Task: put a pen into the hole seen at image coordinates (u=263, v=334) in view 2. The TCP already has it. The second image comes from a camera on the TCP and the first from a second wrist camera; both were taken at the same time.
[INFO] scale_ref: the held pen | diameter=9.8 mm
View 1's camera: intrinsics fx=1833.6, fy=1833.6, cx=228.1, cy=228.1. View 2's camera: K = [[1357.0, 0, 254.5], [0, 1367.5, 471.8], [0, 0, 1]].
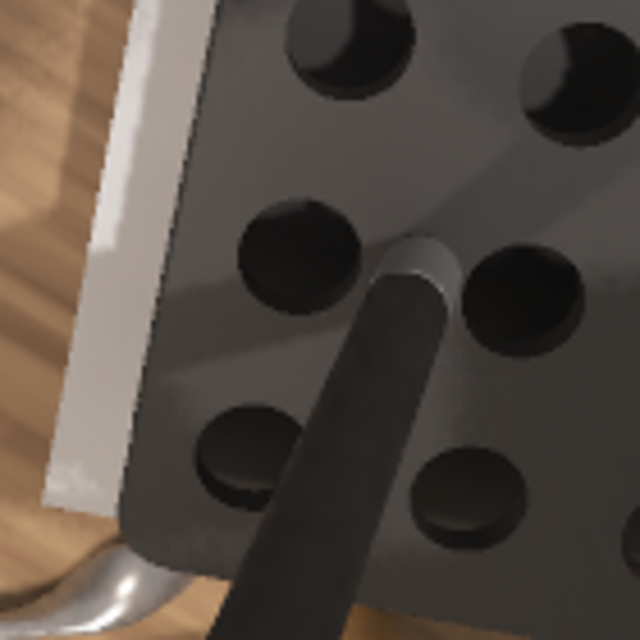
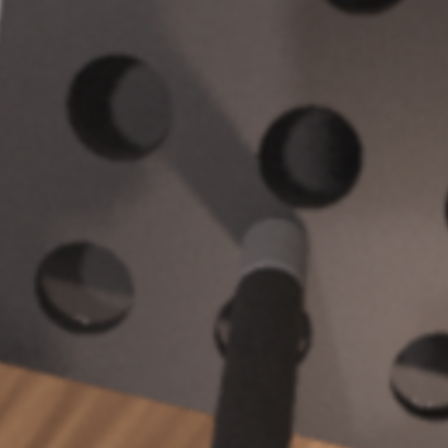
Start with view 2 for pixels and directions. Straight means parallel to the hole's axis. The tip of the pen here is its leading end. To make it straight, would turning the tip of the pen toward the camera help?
No

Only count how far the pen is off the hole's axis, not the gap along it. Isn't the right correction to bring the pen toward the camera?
No
